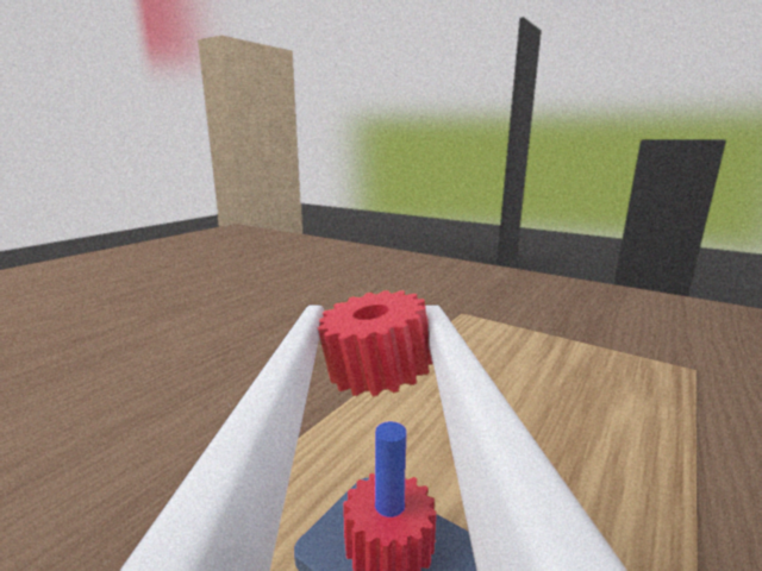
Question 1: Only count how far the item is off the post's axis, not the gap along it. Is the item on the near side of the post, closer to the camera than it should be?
Yes

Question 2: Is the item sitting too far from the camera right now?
No

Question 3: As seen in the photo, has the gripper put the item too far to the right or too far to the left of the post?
It has put it too far to the left.

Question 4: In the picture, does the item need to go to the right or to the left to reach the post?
It needs to go to the right.

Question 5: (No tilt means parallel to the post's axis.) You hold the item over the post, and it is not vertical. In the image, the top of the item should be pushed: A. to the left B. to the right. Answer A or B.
B

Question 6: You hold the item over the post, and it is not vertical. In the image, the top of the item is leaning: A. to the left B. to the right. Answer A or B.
A

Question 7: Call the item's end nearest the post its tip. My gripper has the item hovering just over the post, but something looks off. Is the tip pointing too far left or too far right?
Too far right.
